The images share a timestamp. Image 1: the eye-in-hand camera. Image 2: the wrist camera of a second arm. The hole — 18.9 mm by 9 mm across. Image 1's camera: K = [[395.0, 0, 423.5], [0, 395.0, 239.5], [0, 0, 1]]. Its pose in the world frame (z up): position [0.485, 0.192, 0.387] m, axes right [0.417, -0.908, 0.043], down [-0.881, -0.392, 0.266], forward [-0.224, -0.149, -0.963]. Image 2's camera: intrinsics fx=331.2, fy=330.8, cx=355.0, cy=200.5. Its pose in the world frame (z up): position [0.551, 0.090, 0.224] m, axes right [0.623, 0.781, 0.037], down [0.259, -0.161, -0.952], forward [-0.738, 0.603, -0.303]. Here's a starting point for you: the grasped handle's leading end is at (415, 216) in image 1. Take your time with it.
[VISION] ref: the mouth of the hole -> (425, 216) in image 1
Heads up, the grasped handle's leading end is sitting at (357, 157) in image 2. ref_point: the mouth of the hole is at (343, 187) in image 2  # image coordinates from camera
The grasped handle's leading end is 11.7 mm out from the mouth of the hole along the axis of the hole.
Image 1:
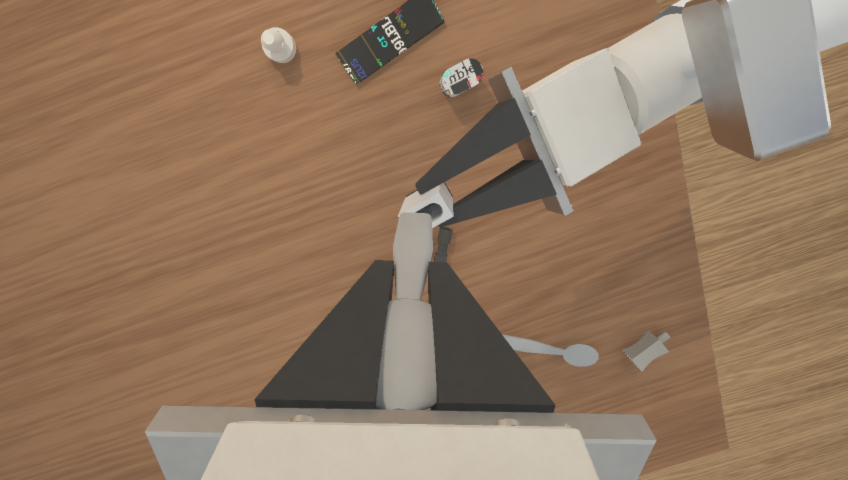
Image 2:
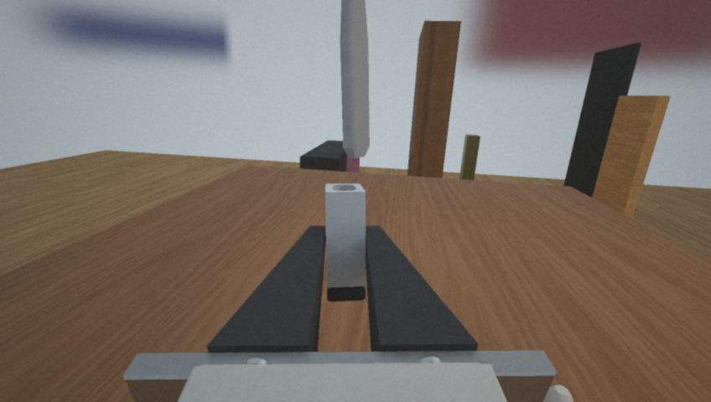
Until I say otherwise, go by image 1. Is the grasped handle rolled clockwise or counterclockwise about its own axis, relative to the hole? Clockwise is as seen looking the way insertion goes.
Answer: clockwise
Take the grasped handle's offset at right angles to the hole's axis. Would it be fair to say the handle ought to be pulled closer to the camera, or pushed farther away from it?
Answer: pushed
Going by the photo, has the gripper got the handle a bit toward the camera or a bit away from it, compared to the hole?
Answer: A bit toward the camera, 3 mm.
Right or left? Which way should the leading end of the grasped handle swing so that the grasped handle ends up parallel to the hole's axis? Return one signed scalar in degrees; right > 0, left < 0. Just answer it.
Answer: 3
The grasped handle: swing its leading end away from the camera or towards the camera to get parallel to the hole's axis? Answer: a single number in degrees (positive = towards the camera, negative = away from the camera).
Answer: 1
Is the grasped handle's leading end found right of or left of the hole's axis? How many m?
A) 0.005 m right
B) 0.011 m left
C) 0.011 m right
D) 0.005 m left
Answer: D
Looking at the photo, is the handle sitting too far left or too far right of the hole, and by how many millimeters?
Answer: Too far left, 5 mm
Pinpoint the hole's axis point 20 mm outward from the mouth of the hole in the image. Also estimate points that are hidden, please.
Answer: (423, 229)
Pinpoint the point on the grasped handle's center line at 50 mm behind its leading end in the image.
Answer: (412, 256)
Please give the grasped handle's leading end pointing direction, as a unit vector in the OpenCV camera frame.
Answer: [0.00, -0.35, 0.94]
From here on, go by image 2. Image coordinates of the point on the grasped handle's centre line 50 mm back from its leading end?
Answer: (354, 17)
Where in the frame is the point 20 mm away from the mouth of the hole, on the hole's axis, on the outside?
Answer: (343, 135)
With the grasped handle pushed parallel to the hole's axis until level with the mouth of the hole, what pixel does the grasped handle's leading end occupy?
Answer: (357, 186)
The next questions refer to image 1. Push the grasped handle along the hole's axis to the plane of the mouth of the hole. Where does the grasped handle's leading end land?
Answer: (417, 209)
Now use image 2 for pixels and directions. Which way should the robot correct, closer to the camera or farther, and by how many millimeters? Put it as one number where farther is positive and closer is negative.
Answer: -2 mm
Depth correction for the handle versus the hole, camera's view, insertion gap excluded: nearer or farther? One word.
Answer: nearer
